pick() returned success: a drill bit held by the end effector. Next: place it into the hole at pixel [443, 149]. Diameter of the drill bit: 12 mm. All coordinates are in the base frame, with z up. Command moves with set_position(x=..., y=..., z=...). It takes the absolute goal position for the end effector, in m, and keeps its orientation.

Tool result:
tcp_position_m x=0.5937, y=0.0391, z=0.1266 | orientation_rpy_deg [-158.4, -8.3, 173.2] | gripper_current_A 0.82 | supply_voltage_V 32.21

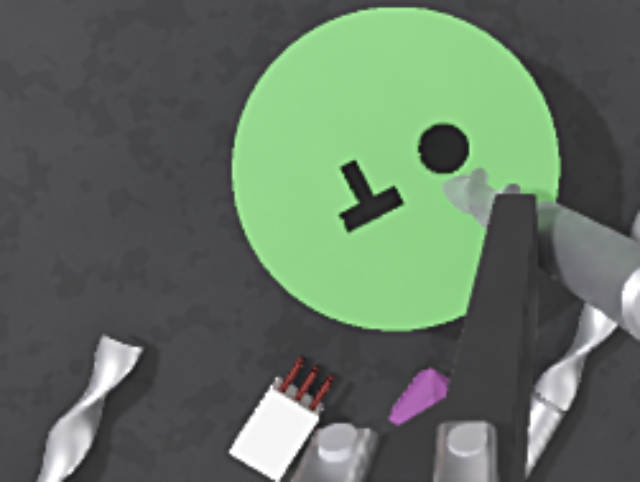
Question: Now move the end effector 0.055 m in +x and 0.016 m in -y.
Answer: set_position(x=0.6487, y=0.0231, z=0.1266)
